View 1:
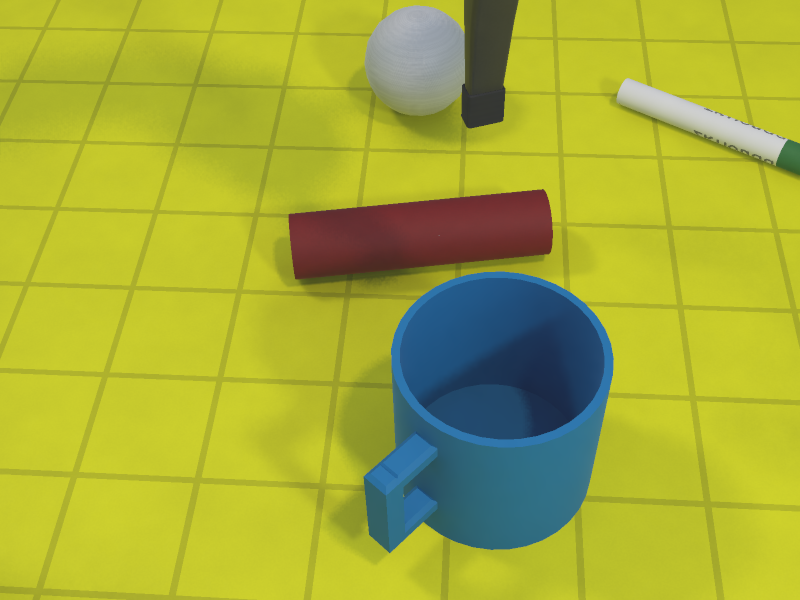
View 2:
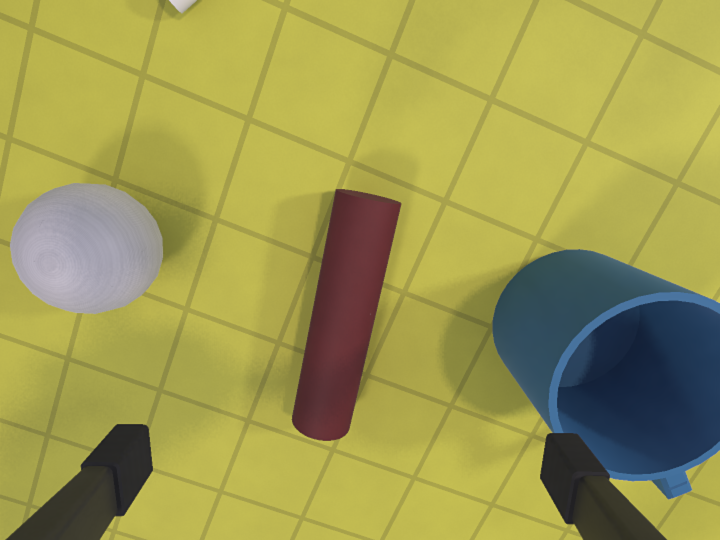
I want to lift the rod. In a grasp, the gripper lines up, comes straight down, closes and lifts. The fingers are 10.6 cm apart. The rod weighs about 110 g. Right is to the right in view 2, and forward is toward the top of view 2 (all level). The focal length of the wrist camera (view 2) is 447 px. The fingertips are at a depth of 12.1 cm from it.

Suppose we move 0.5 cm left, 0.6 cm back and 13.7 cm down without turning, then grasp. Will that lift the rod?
Yes

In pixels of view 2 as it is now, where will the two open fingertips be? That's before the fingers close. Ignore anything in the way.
(250, 302) and (435, 307)

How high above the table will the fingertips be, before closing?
0.3 cm
